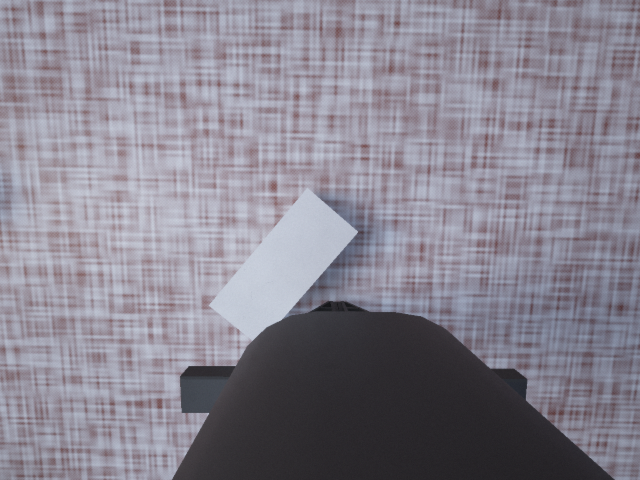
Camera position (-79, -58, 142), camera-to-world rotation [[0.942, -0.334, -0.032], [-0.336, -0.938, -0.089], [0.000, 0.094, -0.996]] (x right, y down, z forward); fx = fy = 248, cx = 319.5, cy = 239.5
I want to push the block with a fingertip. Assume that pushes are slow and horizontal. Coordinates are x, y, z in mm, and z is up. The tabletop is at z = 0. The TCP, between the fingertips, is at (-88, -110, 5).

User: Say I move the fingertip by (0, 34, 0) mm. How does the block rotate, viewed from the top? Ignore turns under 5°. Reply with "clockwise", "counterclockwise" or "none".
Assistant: counterclockwise

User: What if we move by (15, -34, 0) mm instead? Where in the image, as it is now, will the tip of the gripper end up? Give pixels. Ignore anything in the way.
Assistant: (379, 352)

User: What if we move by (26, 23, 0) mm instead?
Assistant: (367, 253)
